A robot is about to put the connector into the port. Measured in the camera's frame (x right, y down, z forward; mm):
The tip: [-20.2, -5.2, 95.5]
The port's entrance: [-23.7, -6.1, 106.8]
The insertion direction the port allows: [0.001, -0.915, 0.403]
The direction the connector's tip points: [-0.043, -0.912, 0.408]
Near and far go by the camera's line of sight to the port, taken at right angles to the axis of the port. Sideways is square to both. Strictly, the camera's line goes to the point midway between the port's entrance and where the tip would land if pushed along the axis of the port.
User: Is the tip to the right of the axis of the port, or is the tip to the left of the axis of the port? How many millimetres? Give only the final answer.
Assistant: right, 1.0 mm
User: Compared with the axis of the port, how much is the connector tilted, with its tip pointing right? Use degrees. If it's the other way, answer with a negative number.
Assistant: -2.4
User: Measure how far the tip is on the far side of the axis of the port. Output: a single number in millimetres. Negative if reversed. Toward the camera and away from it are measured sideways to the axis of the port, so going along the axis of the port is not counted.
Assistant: -10.5
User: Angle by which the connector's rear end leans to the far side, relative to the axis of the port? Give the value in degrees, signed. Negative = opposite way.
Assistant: -0.9
